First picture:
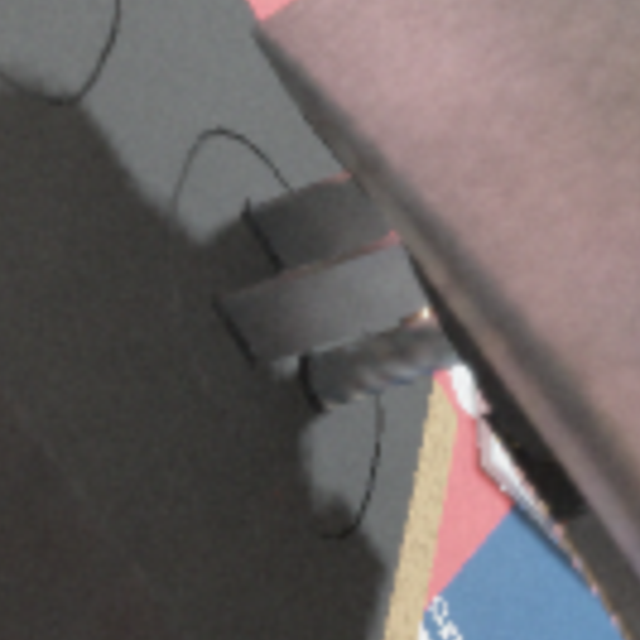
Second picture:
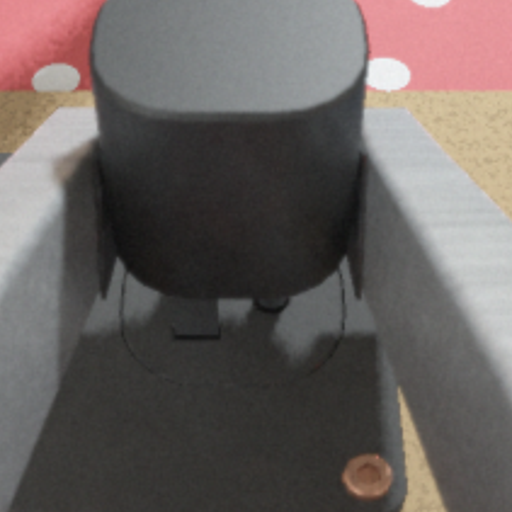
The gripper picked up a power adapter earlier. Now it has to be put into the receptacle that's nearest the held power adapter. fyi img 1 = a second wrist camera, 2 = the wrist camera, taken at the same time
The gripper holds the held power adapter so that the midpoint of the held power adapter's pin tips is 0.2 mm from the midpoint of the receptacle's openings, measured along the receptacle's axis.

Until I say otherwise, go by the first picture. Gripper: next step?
It's lined up and straight, so slide it straight in.
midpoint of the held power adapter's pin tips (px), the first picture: (284, 330)
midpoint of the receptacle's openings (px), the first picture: (283, 331)
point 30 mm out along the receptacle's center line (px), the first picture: (613, 217)
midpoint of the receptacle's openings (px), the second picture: (232, 297)
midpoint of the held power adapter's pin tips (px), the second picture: (232, 297)
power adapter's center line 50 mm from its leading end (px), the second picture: (229, 43)
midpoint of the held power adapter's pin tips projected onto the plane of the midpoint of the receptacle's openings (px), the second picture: (232, 297)
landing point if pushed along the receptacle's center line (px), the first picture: (283, 331)
